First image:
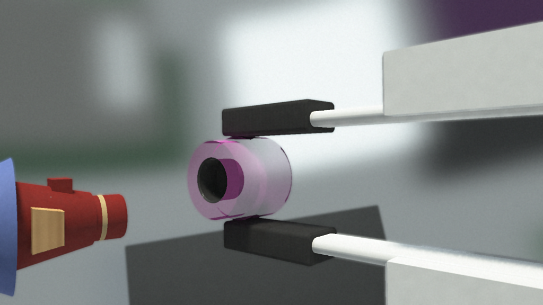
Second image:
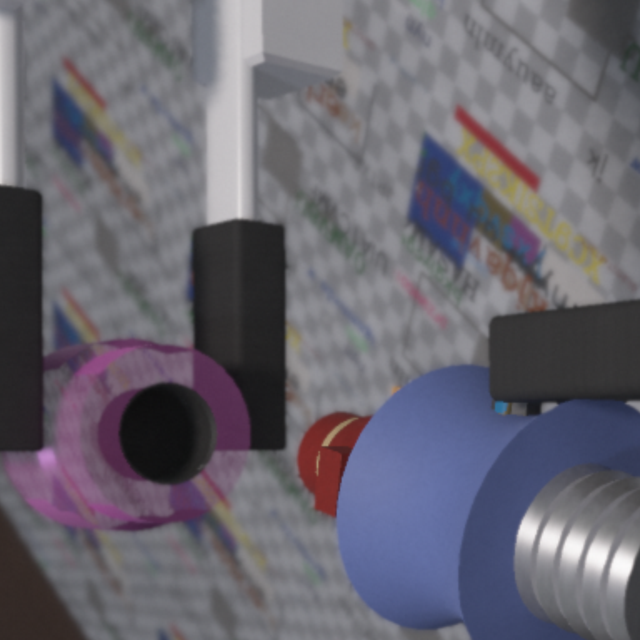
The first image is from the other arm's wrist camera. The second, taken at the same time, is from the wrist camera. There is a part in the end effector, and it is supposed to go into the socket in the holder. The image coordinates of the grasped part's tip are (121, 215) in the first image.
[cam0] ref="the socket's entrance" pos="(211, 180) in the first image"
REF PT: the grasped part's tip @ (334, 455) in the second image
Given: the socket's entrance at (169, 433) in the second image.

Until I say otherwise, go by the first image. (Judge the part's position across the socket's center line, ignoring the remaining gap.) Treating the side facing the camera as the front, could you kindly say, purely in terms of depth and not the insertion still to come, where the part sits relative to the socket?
Behind it
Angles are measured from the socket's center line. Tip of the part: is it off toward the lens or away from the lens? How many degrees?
Toward the lens, 12°
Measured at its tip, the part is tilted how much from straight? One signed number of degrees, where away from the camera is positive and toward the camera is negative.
-12°
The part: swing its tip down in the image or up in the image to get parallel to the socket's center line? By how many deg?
Up, 2°
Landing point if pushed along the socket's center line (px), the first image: (205, 204)
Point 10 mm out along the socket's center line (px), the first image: (185, 182)
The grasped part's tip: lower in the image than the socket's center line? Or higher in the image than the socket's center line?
Lower
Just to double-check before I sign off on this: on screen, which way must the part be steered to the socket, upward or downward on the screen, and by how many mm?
Upward, 7.2 mm
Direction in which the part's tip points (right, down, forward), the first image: [0.80, 0.00, 0.59]
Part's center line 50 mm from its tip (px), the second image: (609, 556)
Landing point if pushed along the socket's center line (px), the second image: (220, 456)
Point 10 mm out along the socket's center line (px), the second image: (206, 432)
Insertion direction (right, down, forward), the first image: [0.66, -0.01, 0.75]
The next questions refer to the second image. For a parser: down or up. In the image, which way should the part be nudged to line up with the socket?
up
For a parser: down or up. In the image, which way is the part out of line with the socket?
down
